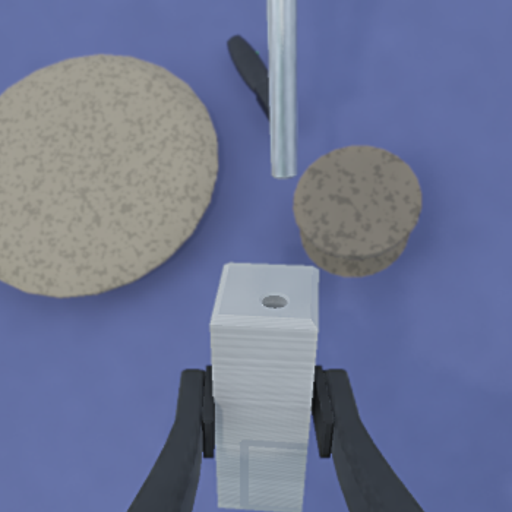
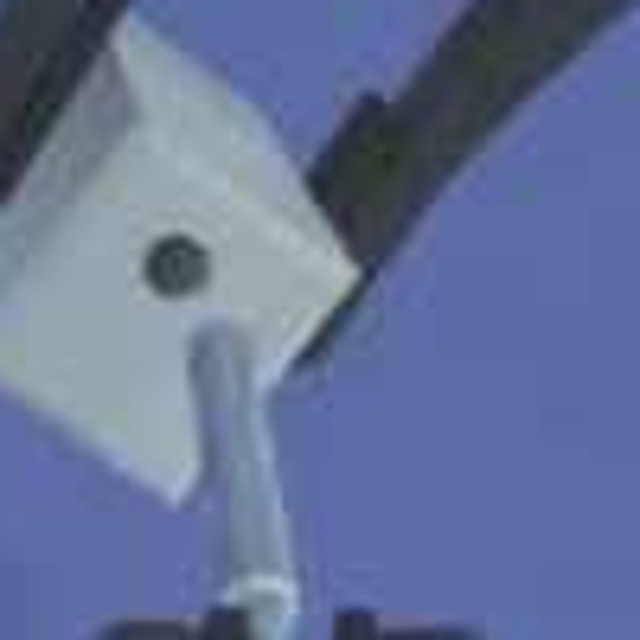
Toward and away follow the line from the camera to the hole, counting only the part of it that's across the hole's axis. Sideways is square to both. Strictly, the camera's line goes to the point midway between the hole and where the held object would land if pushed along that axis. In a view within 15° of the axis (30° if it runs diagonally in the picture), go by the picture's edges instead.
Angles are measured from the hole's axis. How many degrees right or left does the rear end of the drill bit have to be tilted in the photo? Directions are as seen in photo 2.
6° right.
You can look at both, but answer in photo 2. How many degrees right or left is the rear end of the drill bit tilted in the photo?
6° left.
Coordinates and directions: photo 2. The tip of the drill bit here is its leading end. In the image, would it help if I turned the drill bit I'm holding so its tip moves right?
No
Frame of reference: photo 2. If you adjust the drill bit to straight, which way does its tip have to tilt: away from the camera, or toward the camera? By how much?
Away from the camera, 8 degrees
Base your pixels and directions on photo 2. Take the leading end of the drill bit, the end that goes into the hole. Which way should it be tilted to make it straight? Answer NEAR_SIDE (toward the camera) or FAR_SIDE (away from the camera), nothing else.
FAR_SIDE
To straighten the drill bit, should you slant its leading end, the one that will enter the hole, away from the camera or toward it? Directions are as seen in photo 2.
away
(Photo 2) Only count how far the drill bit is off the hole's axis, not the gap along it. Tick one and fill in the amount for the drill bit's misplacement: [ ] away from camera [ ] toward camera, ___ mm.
Toward camera, 1.4 mm
